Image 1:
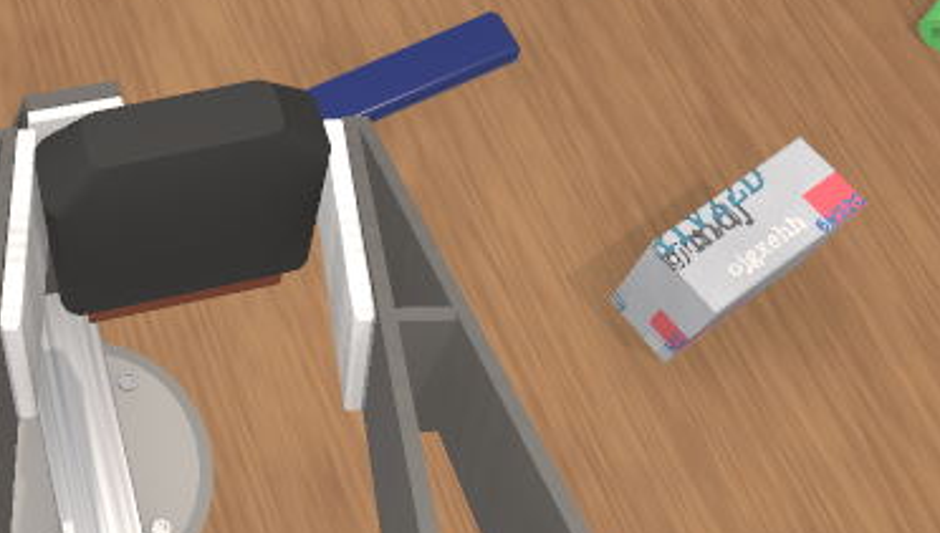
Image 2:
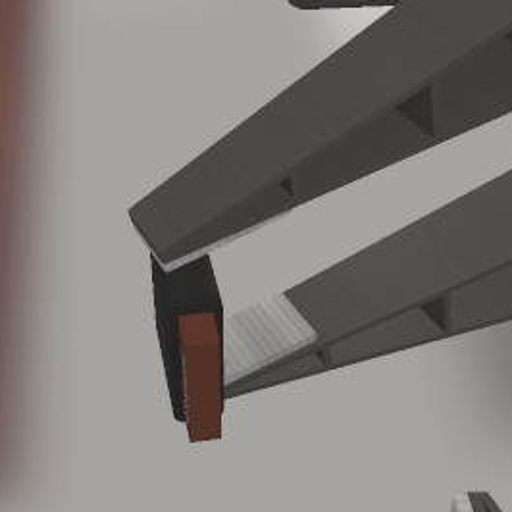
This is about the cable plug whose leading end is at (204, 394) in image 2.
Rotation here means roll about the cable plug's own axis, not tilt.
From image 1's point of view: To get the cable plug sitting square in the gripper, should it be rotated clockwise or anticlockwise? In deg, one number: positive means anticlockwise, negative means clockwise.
-11.4
